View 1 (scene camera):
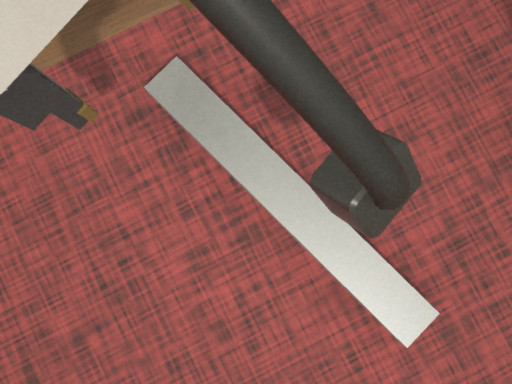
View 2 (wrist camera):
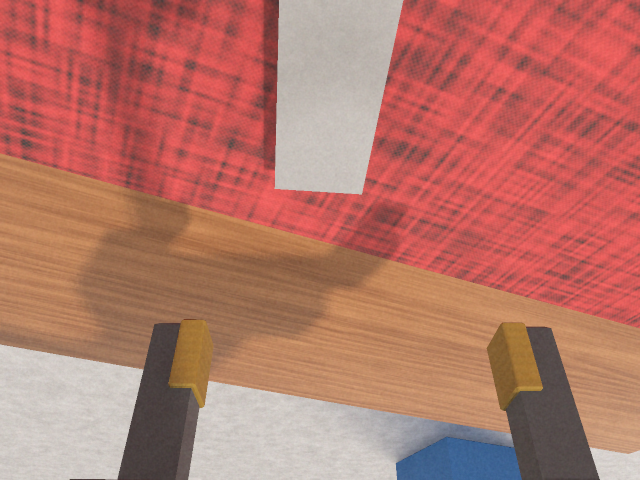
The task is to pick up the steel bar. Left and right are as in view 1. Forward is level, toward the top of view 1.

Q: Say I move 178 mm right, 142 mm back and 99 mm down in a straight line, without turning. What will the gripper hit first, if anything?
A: The table
